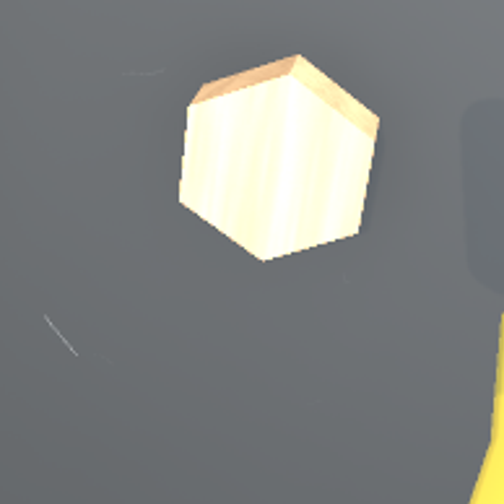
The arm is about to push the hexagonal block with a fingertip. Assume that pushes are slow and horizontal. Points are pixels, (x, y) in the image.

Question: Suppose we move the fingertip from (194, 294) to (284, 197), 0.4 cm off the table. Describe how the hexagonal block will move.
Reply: It slides, and turns counterclockwise by about 20° (seen from above).
